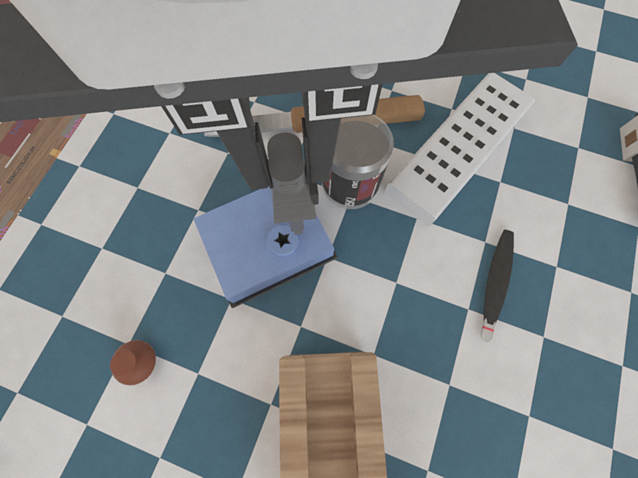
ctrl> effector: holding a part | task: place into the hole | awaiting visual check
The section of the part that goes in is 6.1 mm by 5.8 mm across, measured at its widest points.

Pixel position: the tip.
(298, 230)
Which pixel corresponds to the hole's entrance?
(282, 239)
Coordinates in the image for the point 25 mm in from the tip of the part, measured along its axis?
(295, 212)
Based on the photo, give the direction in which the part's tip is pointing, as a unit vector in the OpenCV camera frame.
[0.00, 0.30, 0.95]
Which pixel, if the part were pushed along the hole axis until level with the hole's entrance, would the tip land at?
(298, 230)
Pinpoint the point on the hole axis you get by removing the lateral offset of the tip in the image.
(282, 239)
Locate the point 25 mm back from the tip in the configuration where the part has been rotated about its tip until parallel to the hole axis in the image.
(295, 212)
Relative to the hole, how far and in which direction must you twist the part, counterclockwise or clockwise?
Twist it 19° counterclockwise.
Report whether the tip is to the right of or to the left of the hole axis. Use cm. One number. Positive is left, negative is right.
-0.9
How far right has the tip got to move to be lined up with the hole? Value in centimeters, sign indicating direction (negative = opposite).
-0.9
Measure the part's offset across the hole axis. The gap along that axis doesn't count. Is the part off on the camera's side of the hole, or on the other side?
the other side
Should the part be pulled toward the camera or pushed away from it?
pulled
